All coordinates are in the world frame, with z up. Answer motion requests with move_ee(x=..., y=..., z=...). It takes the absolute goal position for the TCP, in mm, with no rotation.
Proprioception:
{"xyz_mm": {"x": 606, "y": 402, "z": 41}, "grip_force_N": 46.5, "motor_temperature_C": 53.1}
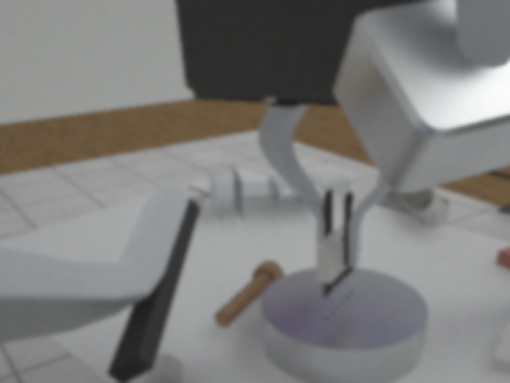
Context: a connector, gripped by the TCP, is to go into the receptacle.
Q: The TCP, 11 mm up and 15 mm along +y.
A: move_ee(x=606, y=417, z=52)
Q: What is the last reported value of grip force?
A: 46.5 N
